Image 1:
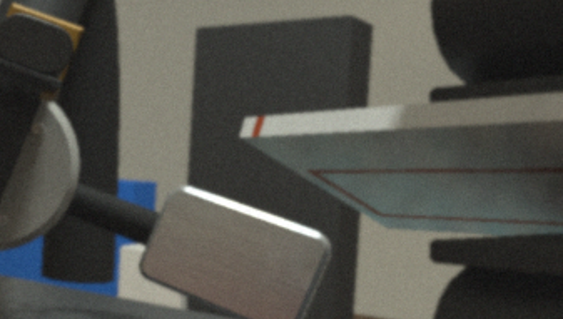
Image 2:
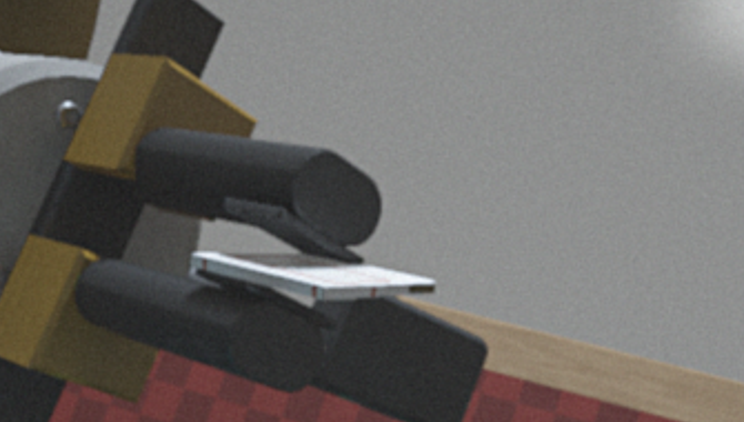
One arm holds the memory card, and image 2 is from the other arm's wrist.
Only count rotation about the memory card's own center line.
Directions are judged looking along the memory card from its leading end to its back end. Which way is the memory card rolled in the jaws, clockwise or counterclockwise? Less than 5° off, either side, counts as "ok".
counterclockwise
